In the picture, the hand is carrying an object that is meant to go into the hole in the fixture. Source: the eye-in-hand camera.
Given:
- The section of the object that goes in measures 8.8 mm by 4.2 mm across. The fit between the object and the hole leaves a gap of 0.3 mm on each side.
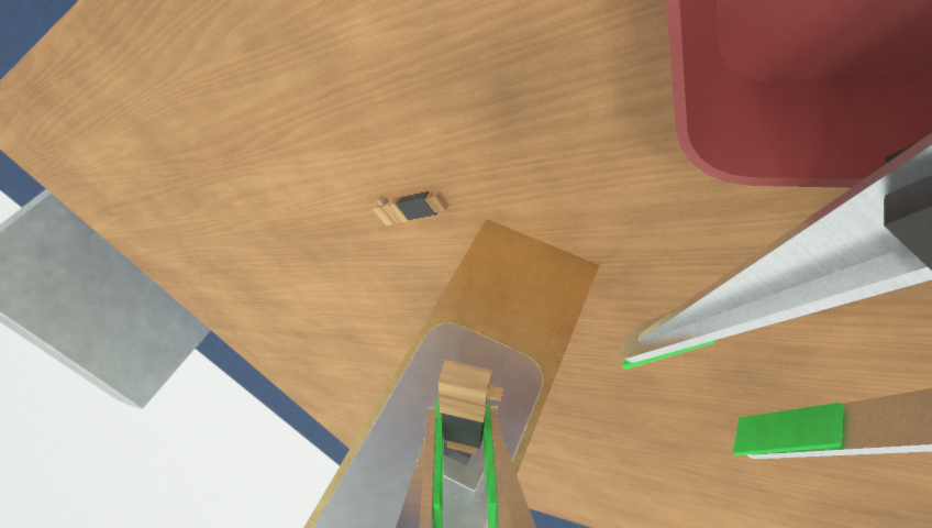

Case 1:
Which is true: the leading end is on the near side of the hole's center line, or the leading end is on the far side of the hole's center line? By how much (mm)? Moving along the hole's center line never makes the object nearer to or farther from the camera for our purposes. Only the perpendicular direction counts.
Near side, 1.8 mm
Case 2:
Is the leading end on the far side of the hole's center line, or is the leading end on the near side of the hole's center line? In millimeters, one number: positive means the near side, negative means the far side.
1.8
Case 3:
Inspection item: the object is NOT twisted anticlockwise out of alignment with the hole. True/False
False
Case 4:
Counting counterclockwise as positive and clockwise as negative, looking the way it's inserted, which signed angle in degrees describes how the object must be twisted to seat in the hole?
-11°
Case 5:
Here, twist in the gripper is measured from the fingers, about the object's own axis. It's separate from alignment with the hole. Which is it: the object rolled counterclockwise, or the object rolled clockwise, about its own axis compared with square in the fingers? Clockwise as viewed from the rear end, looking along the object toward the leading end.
Clockwise
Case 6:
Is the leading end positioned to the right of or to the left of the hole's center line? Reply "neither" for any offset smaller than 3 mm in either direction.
neither
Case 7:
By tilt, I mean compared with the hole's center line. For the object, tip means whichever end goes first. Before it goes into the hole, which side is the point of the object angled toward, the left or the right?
It's angled toward the right.
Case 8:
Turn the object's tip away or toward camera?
away
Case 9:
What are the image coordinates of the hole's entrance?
x=456, y=452
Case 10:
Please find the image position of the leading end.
x=462, y=444
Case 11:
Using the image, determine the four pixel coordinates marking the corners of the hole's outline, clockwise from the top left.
x=446, y=439, x=472, y=452, x=466, y=466, x=440, y=452
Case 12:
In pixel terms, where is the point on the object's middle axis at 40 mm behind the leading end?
x=464, y=383
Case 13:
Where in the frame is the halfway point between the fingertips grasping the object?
x=463, y=414
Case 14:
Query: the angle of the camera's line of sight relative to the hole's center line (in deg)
16°
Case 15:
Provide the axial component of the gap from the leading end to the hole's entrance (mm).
15.7 mm
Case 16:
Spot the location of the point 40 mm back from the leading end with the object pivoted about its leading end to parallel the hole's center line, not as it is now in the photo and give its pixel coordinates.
x=475, y=395
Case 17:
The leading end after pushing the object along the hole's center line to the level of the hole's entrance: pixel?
x=459, y=459
